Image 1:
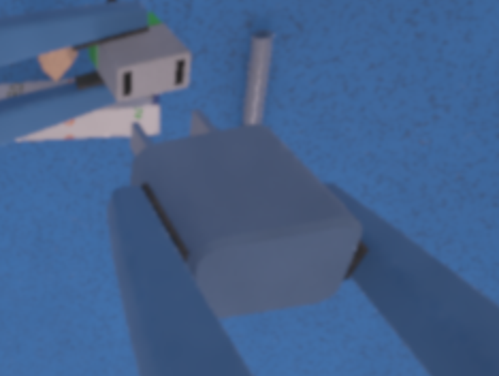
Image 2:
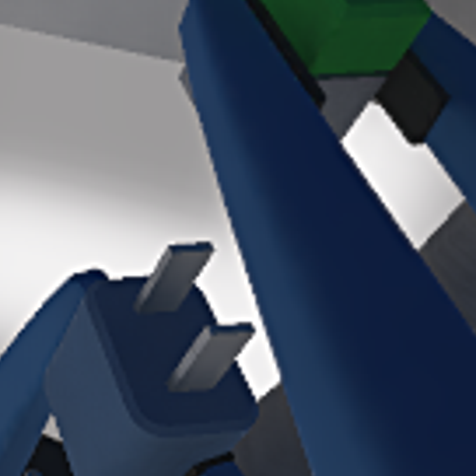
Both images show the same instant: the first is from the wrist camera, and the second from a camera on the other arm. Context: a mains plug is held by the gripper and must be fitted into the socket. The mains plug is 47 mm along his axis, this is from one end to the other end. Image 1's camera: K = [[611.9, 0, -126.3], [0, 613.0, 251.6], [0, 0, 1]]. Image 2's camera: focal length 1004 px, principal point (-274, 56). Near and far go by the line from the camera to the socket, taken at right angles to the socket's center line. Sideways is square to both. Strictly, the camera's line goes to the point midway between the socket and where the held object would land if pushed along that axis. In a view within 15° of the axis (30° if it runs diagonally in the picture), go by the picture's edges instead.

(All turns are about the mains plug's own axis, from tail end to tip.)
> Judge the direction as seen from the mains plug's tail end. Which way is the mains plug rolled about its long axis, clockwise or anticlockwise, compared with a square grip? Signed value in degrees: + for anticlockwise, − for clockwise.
13
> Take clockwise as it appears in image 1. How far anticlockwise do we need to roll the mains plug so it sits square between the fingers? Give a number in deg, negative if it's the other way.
-13
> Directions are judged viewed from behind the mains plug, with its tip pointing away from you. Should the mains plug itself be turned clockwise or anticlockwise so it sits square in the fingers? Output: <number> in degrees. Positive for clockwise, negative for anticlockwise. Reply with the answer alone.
13
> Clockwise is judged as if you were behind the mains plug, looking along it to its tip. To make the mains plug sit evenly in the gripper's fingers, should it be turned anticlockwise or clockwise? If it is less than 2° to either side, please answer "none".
clockwise
